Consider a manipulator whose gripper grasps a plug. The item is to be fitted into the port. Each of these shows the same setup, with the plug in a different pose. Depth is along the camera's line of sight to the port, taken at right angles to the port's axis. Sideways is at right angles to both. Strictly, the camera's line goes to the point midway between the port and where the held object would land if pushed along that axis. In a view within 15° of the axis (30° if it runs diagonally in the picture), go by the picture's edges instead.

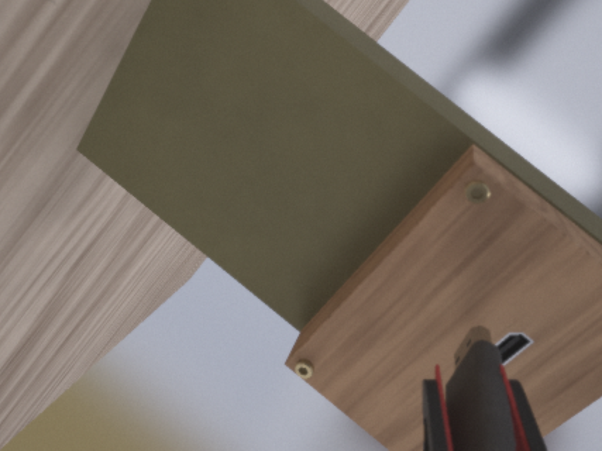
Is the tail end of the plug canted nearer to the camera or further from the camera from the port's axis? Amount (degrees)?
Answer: nearer, 2°

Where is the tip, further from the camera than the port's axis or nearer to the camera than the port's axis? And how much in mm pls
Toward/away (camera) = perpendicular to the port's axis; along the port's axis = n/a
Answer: nearer, 7 mm
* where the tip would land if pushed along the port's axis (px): [469, 326]
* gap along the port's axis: 7 mm

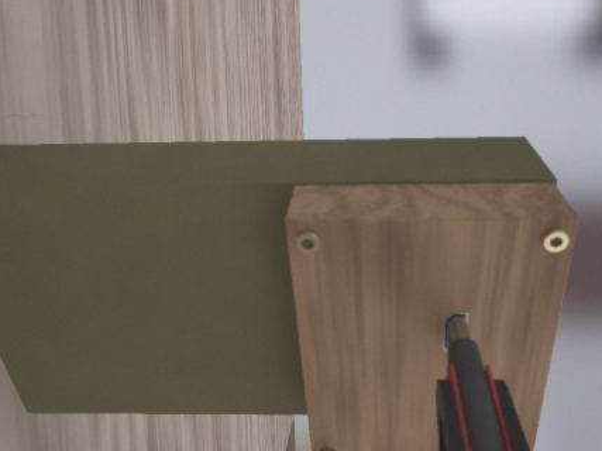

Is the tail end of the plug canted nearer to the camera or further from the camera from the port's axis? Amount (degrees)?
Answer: 0°

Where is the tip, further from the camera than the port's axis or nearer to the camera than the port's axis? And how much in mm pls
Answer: 0 mm
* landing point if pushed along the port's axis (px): [454, 334]
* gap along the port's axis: 0 mm

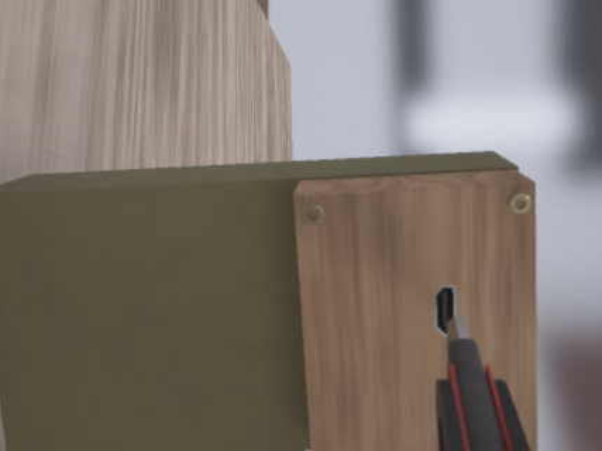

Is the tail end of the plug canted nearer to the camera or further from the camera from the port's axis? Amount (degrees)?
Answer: further, 15°

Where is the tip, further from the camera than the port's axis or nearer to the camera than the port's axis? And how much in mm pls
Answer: 0 mm
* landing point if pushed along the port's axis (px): [446, 311]
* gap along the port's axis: 11 mm

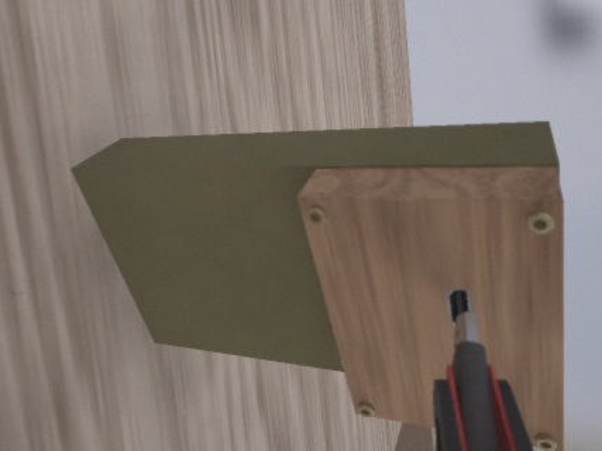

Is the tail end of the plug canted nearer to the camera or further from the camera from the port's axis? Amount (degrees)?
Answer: further, 11°

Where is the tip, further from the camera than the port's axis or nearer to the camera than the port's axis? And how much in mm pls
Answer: nearer, 3 mm
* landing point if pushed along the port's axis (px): [465, 302]
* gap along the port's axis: 8 mm

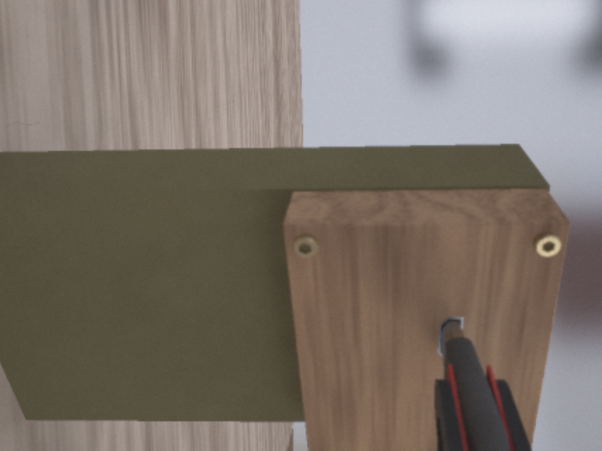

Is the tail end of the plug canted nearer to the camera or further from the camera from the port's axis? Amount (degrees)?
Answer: nearer, 7°

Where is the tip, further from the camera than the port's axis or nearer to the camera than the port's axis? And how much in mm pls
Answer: 0 mm
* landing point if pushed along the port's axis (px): [449, 339]
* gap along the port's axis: 1 mm
